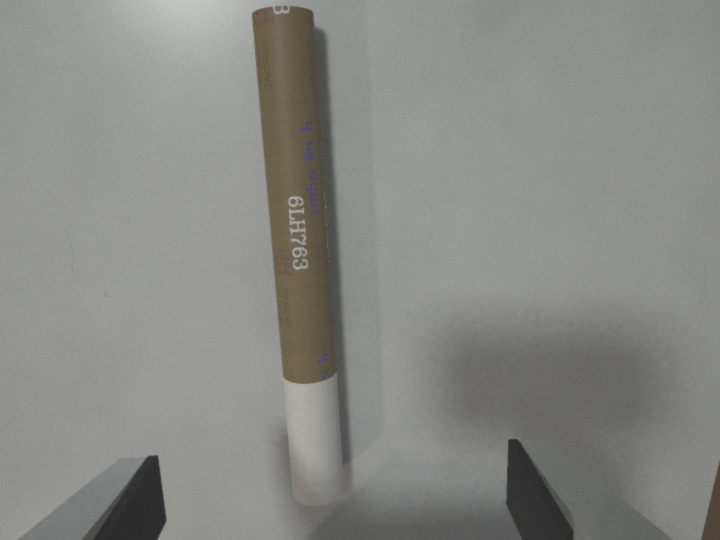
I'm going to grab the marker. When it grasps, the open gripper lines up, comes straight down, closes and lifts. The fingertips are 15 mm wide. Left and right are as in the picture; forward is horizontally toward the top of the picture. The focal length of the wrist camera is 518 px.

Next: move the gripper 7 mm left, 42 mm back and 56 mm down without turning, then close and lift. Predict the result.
It's held firmly, and lifts cleanly.

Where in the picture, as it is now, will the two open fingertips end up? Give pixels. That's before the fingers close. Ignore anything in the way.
(211, 497) and (423, 487)

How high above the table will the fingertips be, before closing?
8 mm
